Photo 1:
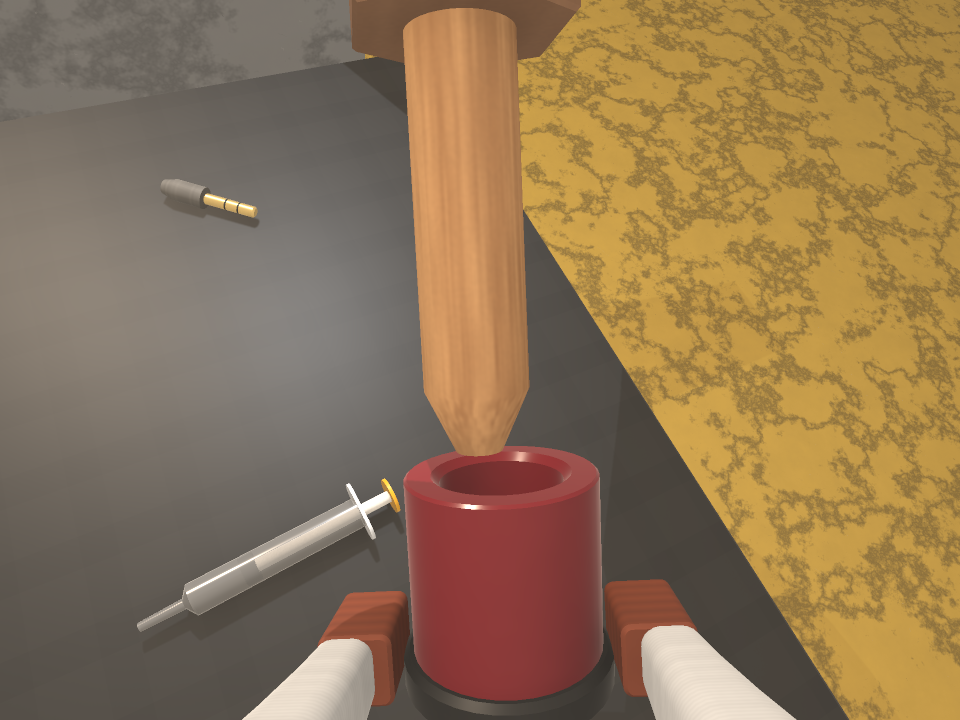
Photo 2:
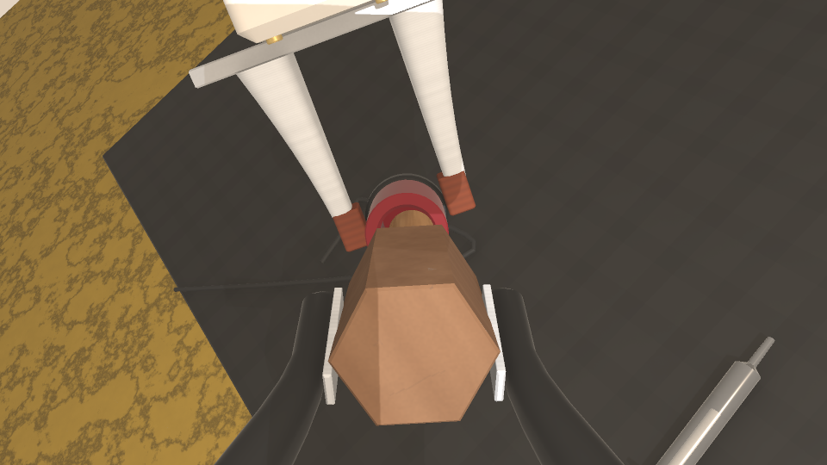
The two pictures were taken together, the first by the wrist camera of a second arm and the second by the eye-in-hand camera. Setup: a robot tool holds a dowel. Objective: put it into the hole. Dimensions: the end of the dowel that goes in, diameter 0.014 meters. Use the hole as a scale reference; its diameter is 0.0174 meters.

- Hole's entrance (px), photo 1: [500, 471]
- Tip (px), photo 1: [479, 449]
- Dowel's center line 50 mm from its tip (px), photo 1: [460, 57]
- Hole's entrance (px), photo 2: [406, 234]
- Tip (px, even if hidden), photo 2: [411, 225]
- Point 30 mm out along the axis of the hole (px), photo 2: [406, 261]
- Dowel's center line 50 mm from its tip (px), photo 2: [412, 275]
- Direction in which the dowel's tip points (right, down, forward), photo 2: [-0.01, -0.26, 0.97]
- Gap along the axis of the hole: 4.0 mm
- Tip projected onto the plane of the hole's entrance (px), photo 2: [411, 223]
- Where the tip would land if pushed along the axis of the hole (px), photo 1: [481, 478]
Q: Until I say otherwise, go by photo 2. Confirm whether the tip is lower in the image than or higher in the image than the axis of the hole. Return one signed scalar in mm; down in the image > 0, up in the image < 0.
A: -3.7
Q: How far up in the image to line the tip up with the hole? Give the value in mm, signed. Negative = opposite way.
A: -3.7
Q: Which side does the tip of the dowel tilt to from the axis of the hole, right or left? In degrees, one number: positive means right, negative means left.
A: 0
